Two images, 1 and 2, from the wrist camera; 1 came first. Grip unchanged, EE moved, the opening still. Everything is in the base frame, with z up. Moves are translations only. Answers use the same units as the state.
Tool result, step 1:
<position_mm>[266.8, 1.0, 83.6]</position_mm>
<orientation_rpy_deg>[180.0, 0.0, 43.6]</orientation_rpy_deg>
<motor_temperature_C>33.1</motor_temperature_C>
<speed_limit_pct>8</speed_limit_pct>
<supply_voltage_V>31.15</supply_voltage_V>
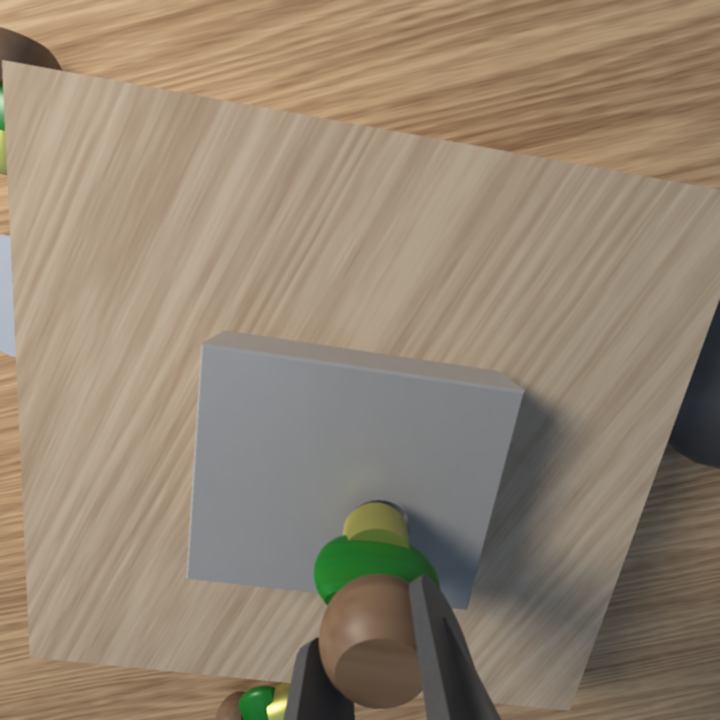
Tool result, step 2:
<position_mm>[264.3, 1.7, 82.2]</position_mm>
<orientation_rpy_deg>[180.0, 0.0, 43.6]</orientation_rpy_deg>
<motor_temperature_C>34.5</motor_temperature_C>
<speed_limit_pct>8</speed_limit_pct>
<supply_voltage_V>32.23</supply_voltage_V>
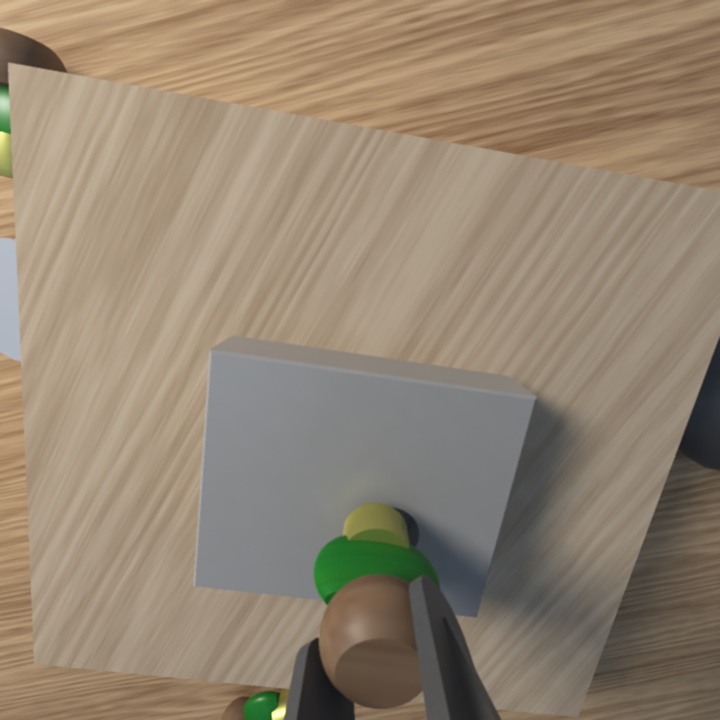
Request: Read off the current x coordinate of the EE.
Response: 264.3
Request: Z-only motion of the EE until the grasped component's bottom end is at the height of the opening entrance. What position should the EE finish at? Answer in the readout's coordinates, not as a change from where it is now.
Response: [264.3, 1.7, 80.7]
